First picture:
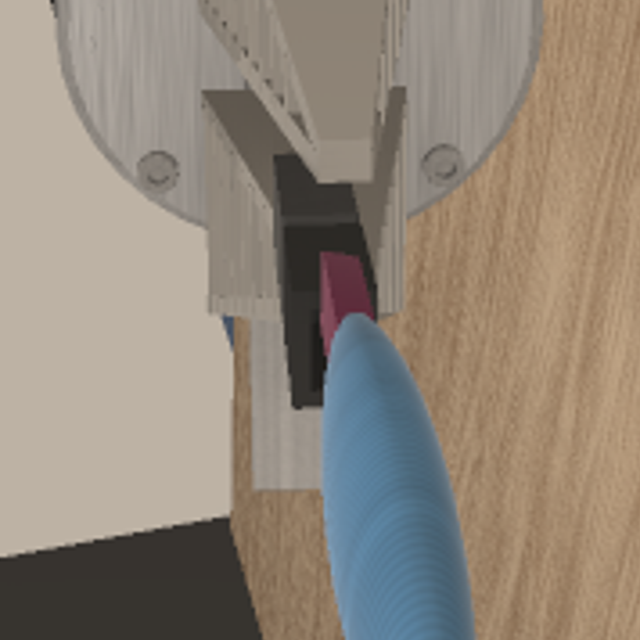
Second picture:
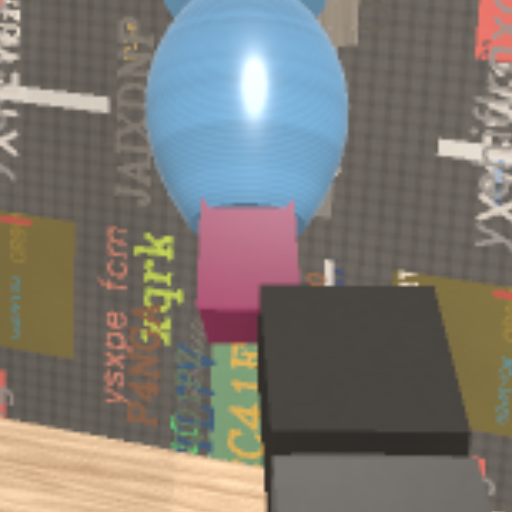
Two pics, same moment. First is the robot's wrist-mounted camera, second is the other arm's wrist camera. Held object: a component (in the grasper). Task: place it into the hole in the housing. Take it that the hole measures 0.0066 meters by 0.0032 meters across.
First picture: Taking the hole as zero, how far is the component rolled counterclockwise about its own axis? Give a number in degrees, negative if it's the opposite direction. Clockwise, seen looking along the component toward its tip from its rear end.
-1

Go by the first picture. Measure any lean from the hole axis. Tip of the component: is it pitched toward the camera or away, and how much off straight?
Toward, 2°

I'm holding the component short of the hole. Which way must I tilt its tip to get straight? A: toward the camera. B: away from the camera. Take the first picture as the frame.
B

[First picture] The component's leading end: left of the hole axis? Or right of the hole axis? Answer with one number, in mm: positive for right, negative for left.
+1.1

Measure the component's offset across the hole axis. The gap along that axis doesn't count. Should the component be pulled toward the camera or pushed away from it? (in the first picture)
pushed

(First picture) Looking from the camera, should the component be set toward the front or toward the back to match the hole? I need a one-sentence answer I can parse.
It should be set toward the back.
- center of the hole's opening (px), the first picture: x=334, y=350
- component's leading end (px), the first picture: x=339, y=285
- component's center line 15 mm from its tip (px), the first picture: x=368, y=426
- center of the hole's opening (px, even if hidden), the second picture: x=343, y=327
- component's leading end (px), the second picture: x=248, y=327
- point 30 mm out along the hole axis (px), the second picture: x=298, y=38
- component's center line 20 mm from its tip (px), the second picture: x=246, y=118
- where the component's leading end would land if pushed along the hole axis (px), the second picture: x=248, y=331
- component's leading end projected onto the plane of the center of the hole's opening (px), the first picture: x=339, y=283

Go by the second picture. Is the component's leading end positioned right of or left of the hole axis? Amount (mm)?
5.1 mm left

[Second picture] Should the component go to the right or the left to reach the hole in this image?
The right

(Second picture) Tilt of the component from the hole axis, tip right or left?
left

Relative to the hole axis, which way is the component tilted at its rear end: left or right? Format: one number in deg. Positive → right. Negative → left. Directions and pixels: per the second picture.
+2
